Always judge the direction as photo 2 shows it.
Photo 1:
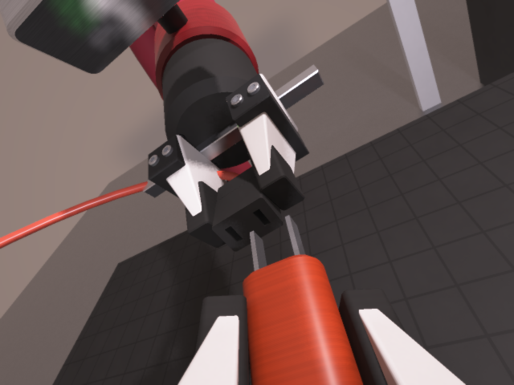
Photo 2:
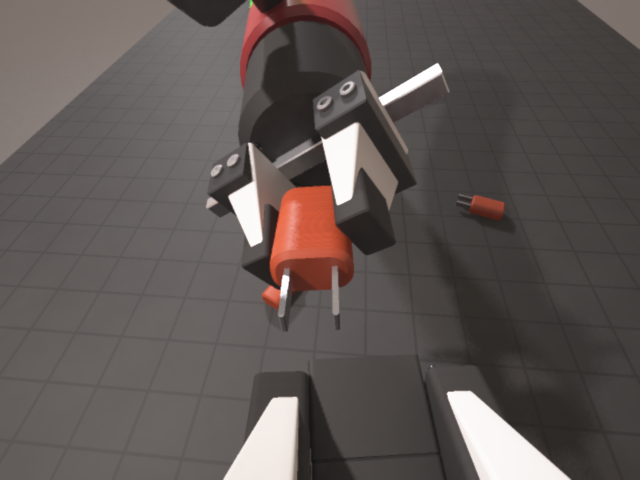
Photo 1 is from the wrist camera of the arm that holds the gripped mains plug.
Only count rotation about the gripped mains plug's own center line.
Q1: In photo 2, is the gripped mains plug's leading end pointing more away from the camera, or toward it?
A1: Toward
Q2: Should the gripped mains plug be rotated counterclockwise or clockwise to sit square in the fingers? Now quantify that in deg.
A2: 28° counterclockwise
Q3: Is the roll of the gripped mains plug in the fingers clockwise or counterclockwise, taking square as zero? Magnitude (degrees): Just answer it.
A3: 28° clockwise
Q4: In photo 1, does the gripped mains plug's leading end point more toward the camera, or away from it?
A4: Away
